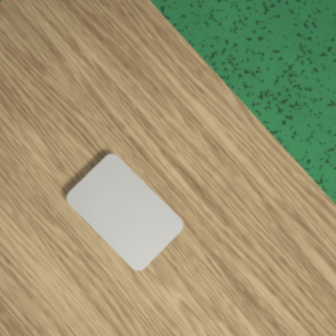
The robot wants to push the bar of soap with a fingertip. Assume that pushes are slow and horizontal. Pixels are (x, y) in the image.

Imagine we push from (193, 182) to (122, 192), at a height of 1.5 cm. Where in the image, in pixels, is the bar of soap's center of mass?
(124, 212)

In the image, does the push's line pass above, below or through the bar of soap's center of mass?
Above it

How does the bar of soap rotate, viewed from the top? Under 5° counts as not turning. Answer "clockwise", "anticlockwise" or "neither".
anticlockwise
